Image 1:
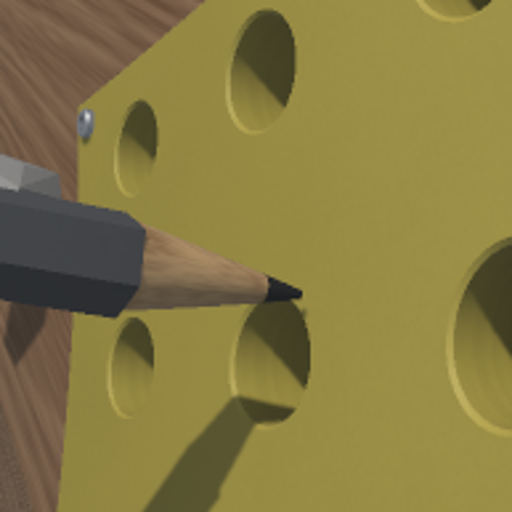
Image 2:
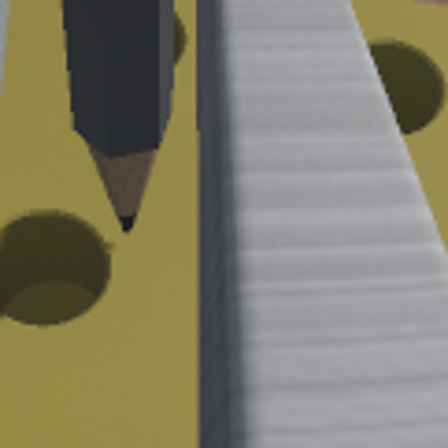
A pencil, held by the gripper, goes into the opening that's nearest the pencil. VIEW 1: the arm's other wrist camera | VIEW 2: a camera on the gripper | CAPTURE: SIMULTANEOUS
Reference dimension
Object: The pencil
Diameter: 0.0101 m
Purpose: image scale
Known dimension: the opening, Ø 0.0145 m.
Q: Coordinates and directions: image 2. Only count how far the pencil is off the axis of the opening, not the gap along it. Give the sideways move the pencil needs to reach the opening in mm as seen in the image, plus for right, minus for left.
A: -9.8 mm

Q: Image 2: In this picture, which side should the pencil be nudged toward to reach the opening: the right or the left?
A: It should be nudged toward the left.

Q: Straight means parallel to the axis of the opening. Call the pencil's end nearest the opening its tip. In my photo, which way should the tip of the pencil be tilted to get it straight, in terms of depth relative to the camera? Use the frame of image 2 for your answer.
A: Away from the camera

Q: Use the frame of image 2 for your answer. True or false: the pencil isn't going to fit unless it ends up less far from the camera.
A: True

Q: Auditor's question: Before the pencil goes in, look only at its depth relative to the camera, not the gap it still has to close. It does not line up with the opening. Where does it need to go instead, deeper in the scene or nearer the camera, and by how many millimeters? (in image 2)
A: Nearer the camera, 3.1 mm
